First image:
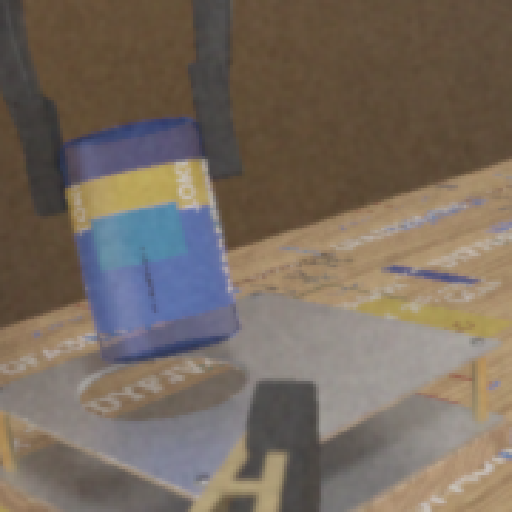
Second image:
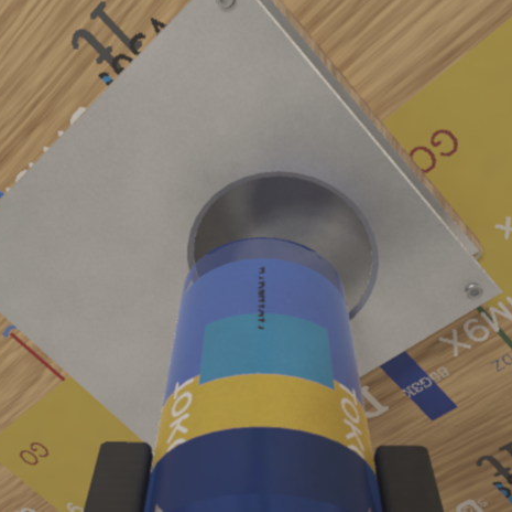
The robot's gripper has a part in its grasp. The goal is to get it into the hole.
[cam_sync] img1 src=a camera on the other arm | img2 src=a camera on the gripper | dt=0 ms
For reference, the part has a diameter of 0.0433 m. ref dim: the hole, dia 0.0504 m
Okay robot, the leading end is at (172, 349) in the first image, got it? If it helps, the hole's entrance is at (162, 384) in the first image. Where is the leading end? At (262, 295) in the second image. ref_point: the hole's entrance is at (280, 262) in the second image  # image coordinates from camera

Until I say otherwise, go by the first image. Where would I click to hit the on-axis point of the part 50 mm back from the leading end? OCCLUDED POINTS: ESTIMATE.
(138, 185)
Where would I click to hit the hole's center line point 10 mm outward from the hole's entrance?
(157, 352)
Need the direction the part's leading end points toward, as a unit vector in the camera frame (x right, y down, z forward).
[0.20, 0.98, 0.07]
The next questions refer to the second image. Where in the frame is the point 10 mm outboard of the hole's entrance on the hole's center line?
(277, 280)
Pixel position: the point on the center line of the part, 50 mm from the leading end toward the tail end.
(262, 476)
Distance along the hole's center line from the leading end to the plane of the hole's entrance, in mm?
8.7 mm
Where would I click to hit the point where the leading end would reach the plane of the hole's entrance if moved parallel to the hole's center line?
(266, 279)
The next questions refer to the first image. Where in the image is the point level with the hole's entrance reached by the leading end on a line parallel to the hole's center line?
(176, 376)
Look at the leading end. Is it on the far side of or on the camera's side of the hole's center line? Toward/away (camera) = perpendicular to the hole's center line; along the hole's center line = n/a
Far side
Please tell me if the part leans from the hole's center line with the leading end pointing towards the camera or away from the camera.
Towards
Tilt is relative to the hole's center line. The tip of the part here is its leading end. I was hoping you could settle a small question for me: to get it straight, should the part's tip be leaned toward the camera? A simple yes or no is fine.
No
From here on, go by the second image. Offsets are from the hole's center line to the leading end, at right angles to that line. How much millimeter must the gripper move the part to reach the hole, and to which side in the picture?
3.1 mm to the right
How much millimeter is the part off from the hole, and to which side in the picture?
3.1 mm to the left
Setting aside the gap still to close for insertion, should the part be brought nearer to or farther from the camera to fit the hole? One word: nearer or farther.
nearer
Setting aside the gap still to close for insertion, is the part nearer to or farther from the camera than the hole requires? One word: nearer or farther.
farther
